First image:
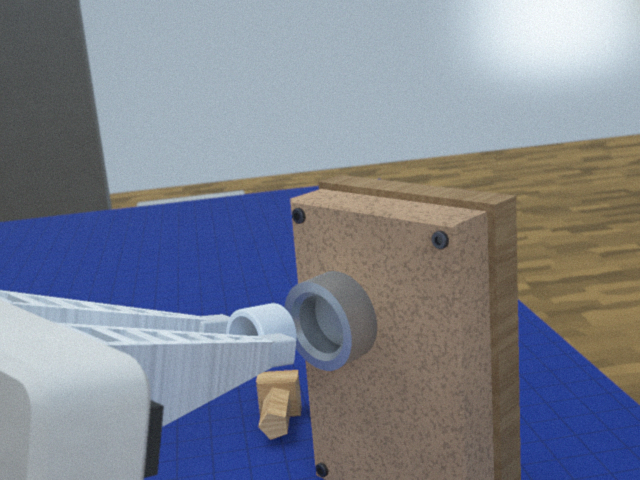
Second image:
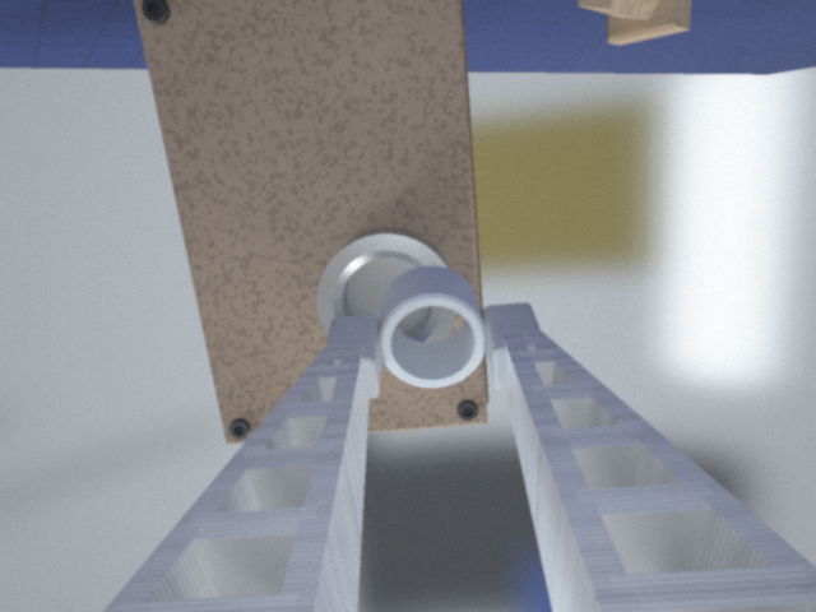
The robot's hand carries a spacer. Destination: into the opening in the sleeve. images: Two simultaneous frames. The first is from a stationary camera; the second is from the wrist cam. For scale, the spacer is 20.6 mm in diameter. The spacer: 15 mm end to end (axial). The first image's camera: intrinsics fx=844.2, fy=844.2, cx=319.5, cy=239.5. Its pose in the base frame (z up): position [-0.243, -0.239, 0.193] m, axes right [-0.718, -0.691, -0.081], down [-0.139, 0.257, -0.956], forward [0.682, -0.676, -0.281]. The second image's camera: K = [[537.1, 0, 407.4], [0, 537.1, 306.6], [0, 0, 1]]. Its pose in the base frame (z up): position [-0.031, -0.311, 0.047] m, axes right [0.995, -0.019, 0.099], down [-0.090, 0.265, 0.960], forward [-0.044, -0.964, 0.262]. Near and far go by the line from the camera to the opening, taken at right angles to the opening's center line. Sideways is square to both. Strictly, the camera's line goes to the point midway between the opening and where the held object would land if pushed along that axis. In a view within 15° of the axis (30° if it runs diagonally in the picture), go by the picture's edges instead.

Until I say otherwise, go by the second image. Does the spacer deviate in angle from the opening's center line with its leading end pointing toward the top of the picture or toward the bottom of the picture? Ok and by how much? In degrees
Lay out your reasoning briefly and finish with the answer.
Leading end at (429, 310)
10 mm back along its center line: (431, 331)
If it were straight, that would be at (430, 323)
The difference has a component of 8.3 px toward the bottom of the picture
At about 4.8 px/mm, that's 8.3 / 4.8 = 1.7 mm
Its back end leans asin(1.7 / 10) = 10° that way, so its leading end points toward the top of the picture
Answer: 10° up

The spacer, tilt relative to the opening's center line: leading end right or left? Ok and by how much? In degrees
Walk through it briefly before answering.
Leading end at (429, 310)
10 mm back along its center line: (431, 331)
If it were straight, that would be at (430, 323)
The difference has a component of 1.3 px right
At about 5.03 px/mm, that's 1.3 / 5.03 = 0.3 mm
Its back end leans asin(0.3 / 10) = 2° that way, so its leading end points left
Answer: 2° left

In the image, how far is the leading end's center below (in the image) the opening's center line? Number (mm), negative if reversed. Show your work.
Leading end at (429, 310), opening at (387, 304)
Gap along the axis ≈ 10.5 mm
Pushed straight in, it lands at (428, 297)
Its miss has a component of 6.6 px toward the top of the picture
Scale that way ≈ 4.1 px/mm
Offset = 6.6 / 4.1 = 1.6 mm
Answer: -1.6

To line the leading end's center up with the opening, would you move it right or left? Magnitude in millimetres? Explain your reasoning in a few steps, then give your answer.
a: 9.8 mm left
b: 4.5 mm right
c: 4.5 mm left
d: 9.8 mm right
Leading end at (429, 310), opening at (387, 304)
Gap along the axis ≈ 10.5 mm
Pushed straight in, it lands at (428, 297)
Its miss has a component of 41.5 px right
Scale that way ≈ 4.24 px/mm
Offset = 41.5 / 4.24 = 9.8 mm
Answer: a
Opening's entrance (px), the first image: (316, 326)
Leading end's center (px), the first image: (276, 332)
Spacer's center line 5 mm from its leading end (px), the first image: (265, 334)
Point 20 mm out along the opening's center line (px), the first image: (275, 345)
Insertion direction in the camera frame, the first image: [0.69, -0.26, 0.68]
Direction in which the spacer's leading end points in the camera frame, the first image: [0.70, -0.09, 0.71]
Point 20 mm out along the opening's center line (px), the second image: (381, 330)
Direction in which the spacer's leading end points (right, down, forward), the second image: [-0.01, -0.43, 0.90]
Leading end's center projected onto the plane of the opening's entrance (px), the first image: (297, 322)

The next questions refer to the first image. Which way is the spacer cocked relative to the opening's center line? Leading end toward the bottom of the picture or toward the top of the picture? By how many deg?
9° down
